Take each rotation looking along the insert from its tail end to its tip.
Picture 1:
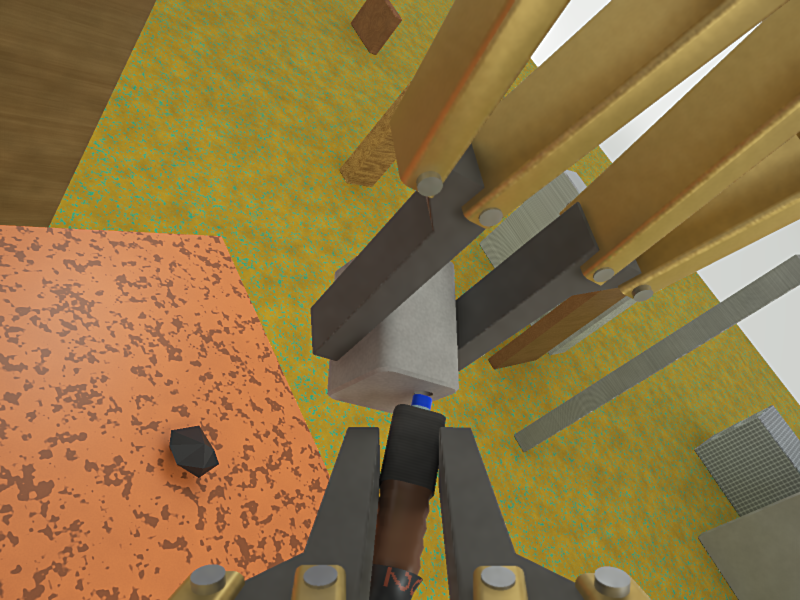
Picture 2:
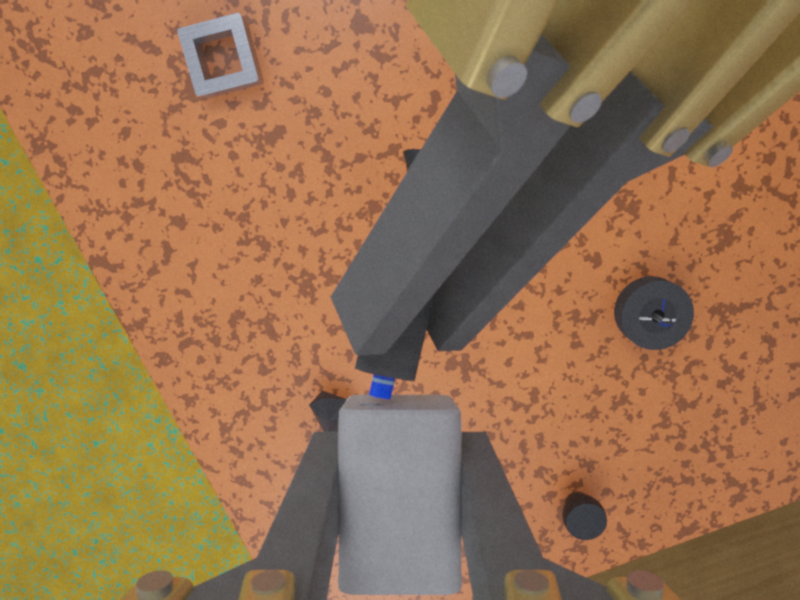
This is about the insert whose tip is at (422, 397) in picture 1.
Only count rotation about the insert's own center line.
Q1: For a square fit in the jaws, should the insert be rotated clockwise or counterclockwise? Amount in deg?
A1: Counterclockwise, 13.1 degrees
